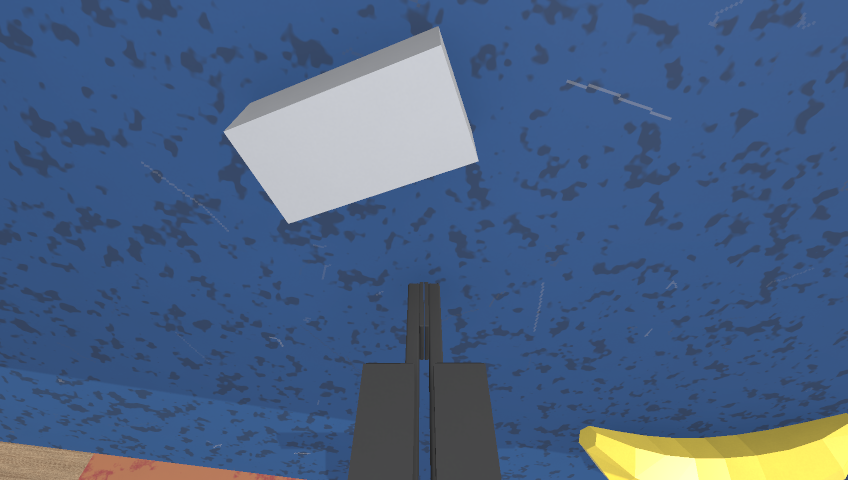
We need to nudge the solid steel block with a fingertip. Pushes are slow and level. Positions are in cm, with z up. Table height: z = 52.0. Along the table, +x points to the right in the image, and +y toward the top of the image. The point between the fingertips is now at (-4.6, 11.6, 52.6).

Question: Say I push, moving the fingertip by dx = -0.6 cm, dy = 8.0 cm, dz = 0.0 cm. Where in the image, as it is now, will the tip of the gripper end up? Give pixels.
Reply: (400, 69)

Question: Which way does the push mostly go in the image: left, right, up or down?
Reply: up

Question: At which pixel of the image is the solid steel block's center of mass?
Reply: (358, 130)

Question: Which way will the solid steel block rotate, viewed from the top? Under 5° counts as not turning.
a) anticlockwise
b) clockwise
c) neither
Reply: a
